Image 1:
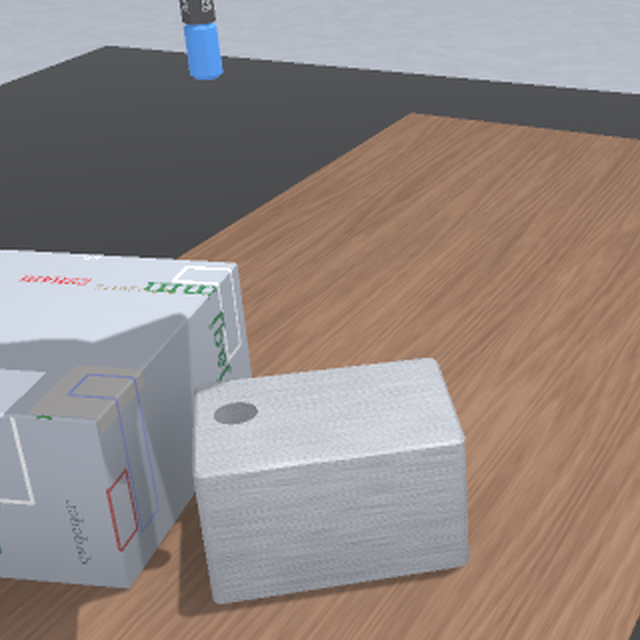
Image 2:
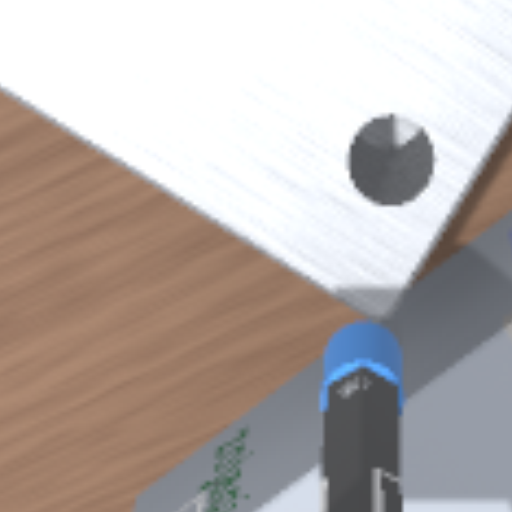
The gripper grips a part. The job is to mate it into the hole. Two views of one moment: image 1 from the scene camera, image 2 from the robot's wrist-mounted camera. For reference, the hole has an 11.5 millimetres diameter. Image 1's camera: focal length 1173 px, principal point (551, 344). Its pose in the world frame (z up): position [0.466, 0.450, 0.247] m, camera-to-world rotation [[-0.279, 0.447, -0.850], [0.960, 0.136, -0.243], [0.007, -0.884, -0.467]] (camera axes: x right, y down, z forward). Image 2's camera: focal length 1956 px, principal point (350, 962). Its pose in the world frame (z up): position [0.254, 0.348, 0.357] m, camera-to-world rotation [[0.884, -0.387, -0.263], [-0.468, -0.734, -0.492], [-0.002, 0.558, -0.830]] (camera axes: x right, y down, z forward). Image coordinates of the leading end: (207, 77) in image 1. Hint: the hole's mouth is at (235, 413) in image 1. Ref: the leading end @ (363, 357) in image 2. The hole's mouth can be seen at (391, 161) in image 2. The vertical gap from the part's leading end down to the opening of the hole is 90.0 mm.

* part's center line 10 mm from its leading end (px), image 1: (201, 33)
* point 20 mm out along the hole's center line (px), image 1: (226, 347)
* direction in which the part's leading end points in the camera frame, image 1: [0.01, 0.90, 0.44]
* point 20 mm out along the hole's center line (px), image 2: (393, 196)
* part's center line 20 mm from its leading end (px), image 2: (362, 436)
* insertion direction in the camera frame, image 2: [0.00, -0.56, 0.83]
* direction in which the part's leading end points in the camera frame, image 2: [0.01, -0.59, 0.81]
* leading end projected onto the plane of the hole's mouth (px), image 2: (361, 151)
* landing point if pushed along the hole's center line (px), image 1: (250, 409)
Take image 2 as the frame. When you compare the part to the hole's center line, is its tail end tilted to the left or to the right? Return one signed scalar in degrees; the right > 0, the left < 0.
-1
